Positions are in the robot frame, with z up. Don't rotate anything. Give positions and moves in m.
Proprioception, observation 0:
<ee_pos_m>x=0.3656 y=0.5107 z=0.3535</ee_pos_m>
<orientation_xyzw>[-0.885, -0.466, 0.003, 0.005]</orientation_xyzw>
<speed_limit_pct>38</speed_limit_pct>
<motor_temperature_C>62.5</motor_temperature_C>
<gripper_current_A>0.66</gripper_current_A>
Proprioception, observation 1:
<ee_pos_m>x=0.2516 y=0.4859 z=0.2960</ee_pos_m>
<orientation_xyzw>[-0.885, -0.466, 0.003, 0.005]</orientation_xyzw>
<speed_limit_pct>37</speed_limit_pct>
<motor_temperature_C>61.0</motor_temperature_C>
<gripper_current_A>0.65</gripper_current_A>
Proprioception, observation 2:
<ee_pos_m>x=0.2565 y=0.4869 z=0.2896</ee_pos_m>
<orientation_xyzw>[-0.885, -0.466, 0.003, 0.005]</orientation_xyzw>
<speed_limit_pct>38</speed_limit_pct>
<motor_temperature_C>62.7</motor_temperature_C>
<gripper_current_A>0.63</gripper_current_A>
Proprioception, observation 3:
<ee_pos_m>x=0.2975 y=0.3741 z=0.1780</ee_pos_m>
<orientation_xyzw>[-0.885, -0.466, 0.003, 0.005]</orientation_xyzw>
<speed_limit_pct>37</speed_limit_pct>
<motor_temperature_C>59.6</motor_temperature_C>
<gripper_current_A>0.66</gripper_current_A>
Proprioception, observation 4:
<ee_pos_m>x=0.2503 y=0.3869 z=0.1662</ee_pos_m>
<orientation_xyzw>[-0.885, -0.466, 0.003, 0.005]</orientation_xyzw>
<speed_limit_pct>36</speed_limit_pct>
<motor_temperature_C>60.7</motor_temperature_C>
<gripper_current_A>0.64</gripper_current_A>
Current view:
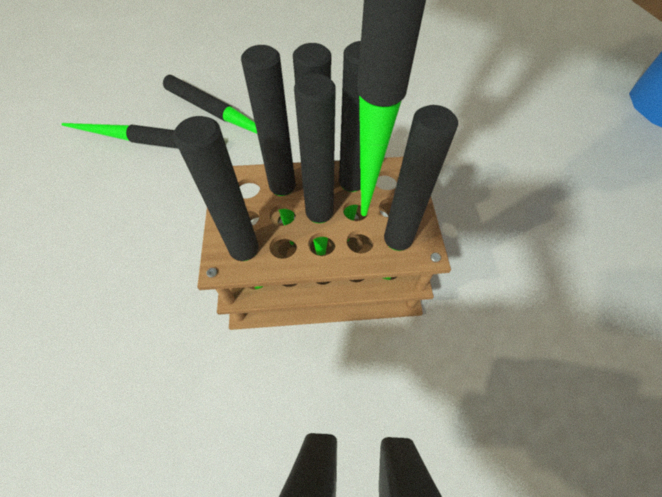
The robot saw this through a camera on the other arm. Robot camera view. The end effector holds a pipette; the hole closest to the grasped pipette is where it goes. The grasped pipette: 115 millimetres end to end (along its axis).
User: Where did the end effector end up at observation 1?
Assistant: x=0.2516 y=0.4859 z=0.2960

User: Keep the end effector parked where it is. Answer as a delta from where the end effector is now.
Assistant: x=0.0000 y=0.0000 z=0.0000

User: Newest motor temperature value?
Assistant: 60.7 C
